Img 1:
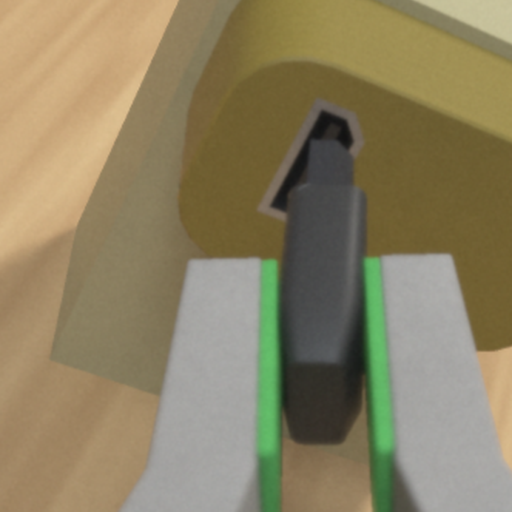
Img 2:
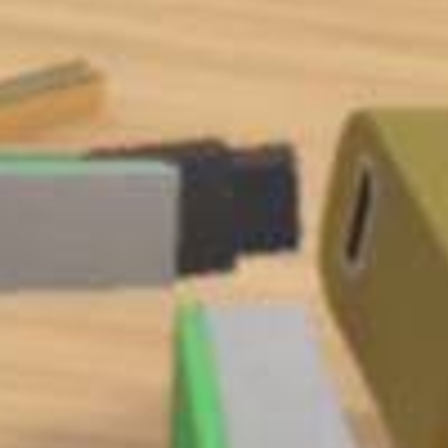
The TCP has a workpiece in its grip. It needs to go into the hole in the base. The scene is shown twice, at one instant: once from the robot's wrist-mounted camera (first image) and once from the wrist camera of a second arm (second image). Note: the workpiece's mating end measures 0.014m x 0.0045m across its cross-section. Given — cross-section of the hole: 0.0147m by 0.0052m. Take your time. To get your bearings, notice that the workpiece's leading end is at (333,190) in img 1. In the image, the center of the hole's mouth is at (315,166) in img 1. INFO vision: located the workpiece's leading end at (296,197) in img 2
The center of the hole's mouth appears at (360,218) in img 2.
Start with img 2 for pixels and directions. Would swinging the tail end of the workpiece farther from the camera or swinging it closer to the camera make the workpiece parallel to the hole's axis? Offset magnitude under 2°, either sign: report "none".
Closer

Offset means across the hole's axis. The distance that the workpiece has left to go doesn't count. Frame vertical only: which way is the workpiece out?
Toward the top

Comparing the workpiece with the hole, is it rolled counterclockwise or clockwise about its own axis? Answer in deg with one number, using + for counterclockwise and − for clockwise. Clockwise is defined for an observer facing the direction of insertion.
26

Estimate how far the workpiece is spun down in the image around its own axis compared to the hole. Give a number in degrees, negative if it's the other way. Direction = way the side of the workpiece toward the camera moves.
-26

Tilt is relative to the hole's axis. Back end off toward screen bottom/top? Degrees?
Toward screen bottom, 5°

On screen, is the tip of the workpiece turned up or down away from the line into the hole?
up

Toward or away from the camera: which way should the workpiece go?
Away from the camera

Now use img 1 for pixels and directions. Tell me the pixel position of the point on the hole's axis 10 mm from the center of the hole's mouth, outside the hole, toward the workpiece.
(315,216)

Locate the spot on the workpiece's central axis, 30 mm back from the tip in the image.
(318,390)

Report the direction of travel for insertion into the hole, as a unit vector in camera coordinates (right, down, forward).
[-0.05, -0.64, 0.76]

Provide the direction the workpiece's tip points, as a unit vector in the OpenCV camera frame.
[0.01, -0.71, 0.70]

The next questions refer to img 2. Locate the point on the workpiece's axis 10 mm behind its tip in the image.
(220,205)

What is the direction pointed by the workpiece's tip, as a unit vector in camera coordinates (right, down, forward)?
[0.98, -0.12, 0.16]

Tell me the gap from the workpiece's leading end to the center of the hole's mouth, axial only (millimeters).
9.7 mm

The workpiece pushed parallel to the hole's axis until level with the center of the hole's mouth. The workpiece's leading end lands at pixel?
(366,196)

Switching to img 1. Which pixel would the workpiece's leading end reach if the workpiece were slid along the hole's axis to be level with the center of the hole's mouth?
(332,142)

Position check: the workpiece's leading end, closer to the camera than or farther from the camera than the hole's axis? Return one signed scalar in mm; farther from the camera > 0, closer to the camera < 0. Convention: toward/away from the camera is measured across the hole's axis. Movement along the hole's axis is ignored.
-3.3

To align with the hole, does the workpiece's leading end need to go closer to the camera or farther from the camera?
Farther

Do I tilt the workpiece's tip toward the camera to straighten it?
No.

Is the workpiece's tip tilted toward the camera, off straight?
Yes.
